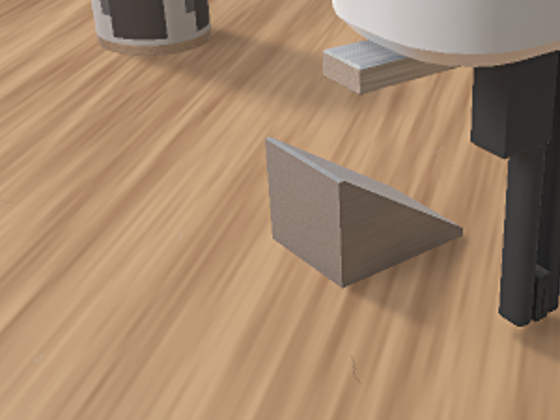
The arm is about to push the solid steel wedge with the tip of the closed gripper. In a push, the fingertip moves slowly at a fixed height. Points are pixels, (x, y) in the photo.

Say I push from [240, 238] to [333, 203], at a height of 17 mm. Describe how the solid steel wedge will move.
It slides along with almost no turn.
